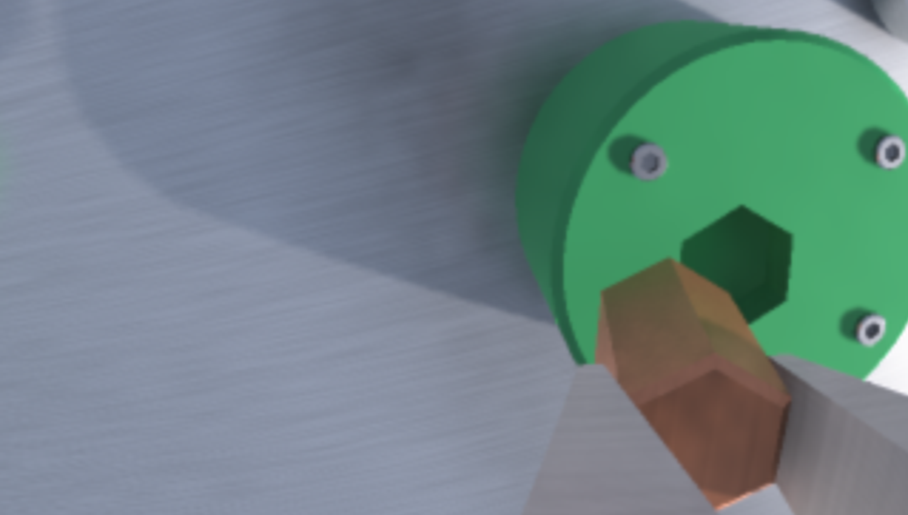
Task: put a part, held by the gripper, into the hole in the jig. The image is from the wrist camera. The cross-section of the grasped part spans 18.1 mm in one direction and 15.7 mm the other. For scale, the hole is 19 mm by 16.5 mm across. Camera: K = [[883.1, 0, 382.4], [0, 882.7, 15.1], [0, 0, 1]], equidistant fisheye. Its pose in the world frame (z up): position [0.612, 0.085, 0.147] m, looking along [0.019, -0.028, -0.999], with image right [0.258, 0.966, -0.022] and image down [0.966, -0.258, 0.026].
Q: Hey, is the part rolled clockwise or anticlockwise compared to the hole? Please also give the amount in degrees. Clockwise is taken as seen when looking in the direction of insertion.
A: Clockwise, 1 degree
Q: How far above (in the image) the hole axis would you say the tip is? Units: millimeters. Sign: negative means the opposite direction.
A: -2.9
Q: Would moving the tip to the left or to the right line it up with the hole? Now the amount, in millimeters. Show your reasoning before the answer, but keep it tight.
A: Tip at [660, 324], hole at [735, 272]
Gap along the axis ≈ 9.3 mm
Pushed straight in, it lands at [641, 299]
Its miss has a component of 93.3 px to the left
Scale that way ≈ 7.02 px/mm
Offset = 93.3 / 7.02 = 13.3 mm
So: Right, 13.3 mm
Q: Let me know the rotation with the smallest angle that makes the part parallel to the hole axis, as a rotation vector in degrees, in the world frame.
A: [-8, 3, 0]
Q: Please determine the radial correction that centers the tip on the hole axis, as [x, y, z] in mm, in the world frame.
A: [0.6, 13.6, 0.0]
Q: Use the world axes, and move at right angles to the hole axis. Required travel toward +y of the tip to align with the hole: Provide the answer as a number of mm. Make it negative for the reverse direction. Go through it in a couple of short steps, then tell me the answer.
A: Move to the right ≈ 13.3 mm, along [0.26, 0.97, 0.00]
Move toward the bottom of the picture ≈ -2.9 mm, along [0.97, -0.26, 0.00]
y: 13.3 × 0.97 + -2.9 × -0.26 = 13.7 mm
So: 13.7
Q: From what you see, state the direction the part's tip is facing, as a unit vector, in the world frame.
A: [0.05, 0.15, -0.99]
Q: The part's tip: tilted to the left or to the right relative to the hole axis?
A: Right
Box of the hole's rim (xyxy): [676, 208, 792, 334]
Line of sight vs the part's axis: 22 degrees
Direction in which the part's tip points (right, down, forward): [0.17, -0.02, 0.98]
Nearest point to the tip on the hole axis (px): [761, 294]
